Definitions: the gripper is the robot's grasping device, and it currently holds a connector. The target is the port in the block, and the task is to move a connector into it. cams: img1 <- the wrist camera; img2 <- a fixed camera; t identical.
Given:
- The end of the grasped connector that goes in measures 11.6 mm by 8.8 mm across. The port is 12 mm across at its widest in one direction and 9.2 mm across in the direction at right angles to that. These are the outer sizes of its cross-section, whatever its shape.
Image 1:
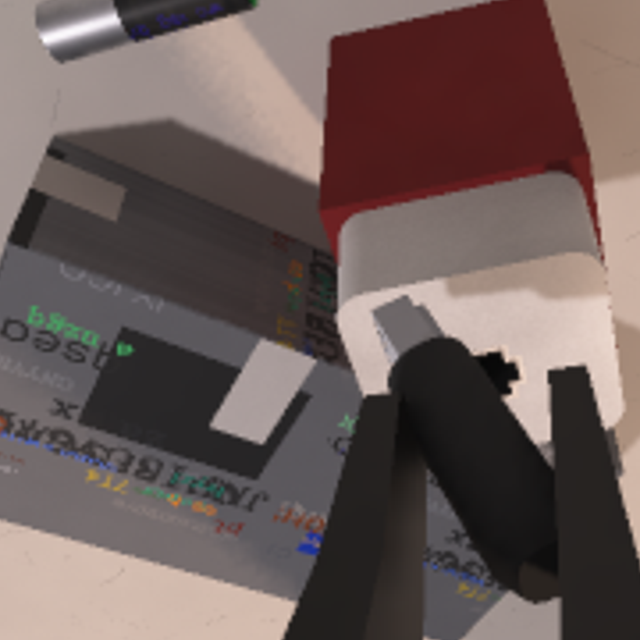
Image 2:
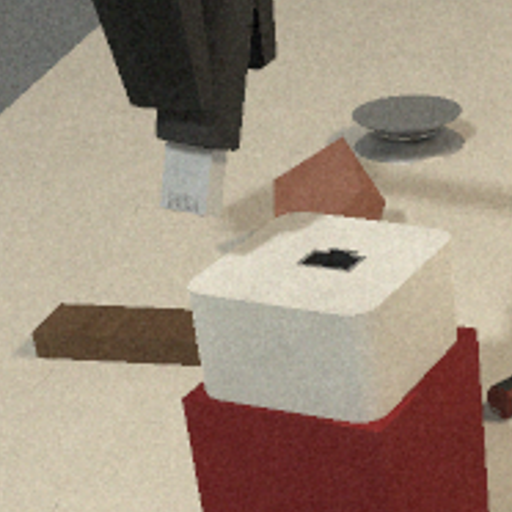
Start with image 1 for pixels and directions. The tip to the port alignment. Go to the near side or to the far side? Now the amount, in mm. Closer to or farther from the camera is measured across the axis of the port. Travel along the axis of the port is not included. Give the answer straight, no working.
25.2 mm to the far side
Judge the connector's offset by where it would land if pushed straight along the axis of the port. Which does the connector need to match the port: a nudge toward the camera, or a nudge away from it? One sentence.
It needs a nudge away from the camera.
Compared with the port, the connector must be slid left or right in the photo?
Right
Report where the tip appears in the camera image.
(396, 326)
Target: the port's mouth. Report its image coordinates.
(489, 375)
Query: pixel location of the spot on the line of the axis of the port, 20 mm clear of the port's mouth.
(499, 450)
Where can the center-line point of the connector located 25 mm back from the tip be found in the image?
(457, 421)
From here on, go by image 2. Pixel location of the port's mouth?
(331, 260)
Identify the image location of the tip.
(190, 211)
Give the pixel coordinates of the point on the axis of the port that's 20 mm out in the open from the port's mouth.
(321, 178)
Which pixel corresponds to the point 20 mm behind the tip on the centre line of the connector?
(199, 121)
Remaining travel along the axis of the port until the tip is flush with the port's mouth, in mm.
13.4 mm
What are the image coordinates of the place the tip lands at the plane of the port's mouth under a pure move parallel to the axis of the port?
(199, 266)
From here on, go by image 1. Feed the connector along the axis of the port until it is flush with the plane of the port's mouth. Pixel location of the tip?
(395, 278)
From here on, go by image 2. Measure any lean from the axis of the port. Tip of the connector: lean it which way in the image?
Right
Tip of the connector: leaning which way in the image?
Left
